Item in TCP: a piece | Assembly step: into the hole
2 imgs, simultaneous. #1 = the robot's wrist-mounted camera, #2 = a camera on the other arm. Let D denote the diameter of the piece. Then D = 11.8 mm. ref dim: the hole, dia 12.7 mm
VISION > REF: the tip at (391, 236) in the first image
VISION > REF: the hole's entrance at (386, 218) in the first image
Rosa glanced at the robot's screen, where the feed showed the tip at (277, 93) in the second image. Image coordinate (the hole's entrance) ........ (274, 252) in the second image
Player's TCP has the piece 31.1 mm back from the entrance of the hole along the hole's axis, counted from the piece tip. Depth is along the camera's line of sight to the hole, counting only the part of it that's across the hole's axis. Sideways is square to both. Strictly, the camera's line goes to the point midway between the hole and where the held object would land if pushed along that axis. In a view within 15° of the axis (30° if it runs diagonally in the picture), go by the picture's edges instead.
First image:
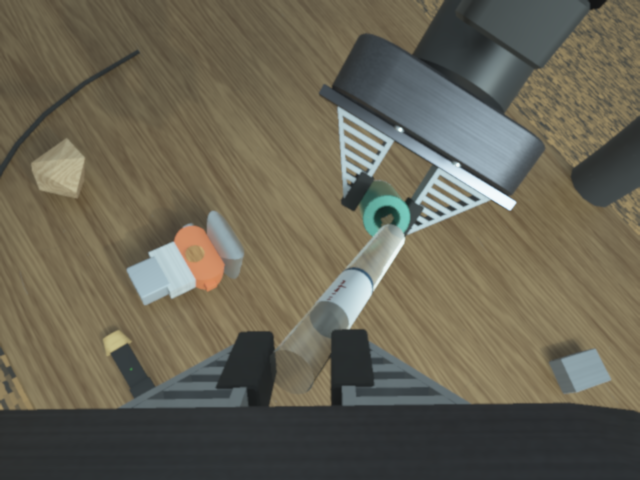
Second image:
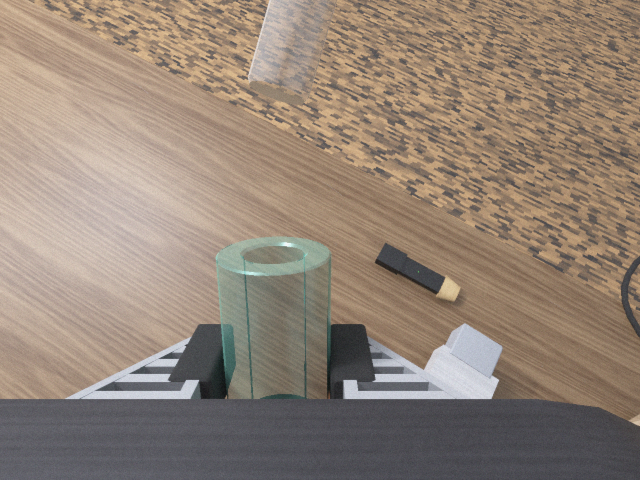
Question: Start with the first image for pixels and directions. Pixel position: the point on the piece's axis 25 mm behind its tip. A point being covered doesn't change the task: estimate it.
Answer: (375, 258)
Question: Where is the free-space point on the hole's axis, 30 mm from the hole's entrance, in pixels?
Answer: (395, 236)
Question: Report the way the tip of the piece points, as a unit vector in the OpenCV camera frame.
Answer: [0.39, -0.33, 0.86]
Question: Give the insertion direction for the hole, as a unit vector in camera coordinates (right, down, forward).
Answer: [0.03, -0.30, 0.95]
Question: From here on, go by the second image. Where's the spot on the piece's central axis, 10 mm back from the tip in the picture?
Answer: (292, 40)
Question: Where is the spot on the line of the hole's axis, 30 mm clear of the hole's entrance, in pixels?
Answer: (268, 99)
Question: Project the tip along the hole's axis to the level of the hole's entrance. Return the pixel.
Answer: (281, 250)
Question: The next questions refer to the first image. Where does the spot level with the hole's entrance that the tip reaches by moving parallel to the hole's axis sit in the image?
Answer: (382, 218)
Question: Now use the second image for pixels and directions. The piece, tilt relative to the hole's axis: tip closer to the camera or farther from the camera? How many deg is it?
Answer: 12 deg closer
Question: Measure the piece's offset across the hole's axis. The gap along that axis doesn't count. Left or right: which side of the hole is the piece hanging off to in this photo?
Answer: right
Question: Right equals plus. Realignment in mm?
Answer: -2 mm
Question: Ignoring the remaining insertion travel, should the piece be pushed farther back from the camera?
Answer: No.
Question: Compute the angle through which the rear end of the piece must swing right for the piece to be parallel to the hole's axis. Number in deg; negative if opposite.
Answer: -18
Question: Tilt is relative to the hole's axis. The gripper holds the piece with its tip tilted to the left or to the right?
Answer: The tip is tilted to the left.
